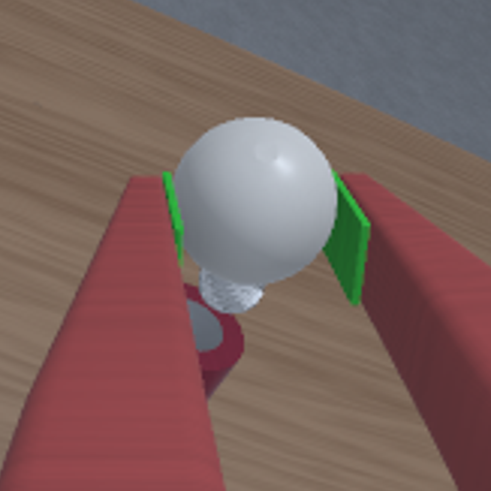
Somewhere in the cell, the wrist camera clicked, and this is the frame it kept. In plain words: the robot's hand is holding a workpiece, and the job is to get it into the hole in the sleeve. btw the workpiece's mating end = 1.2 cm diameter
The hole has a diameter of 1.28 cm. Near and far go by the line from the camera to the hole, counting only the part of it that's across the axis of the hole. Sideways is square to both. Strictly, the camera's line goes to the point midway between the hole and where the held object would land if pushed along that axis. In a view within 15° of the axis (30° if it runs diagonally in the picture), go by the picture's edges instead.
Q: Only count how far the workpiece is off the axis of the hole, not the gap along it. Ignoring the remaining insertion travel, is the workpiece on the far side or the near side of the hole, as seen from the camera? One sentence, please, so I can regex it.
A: It is on the near side.
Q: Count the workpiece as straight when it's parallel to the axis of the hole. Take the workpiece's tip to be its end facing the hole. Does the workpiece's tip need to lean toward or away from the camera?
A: It needs to lean toward the camera.
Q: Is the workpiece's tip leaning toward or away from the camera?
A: It's leaning away from the camera.
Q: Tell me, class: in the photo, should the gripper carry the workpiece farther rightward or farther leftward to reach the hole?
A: It should carry it farther leftward.
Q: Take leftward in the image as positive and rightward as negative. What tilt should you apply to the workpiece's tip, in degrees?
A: 9°
